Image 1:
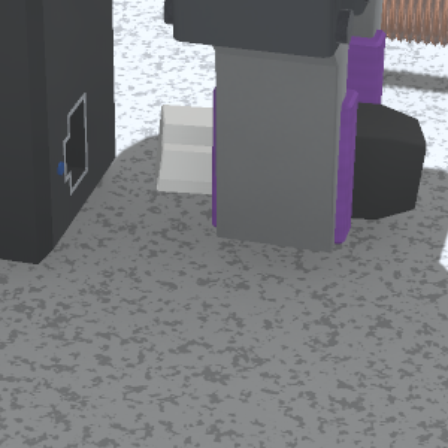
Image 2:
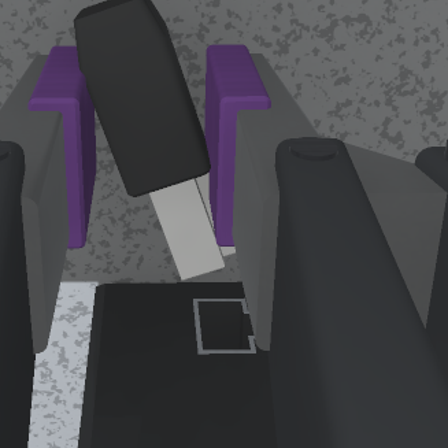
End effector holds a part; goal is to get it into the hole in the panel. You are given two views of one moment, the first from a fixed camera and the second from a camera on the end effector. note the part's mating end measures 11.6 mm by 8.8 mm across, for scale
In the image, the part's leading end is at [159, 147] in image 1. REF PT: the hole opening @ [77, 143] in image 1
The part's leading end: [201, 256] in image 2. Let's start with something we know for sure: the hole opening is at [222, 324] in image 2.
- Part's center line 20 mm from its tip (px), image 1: [286, 155]
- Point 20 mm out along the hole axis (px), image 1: [202, 160]
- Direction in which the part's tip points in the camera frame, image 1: [-0.99, -0.05, -0.12]
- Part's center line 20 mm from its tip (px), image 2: [158, 138]
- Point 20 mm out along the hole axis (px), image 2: [226, 212]
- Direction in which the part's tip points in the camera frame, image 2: [0.33, 0.91, 0.26]
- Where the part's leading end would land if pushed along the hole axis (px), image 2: [200, 322]
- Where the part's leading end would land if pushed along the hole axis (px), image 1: [84, 138]
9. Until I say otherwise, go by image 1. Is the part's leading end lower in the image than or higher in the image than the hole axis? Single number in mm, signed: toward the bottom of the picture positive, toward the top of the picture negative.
-1.0
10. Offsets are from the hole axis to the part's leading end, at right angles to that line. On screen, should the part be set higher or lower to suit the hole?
lower
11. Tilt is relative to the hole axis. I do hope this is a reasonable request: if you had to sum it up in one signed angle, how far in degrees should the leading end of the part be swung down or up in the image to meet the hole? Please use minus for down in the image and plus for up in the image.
+4°
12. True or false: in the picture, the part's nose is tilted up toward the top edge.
False
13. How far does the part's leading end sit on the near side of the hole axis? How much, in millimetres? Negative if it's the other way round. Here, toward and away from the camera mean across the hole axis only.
-3.4
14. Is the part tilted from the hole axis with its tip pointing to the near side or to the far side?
Near side
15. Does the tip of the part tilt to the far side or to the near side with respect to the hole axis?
Near side
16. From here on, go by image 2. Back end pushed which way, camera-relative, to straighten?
Toward the camera.
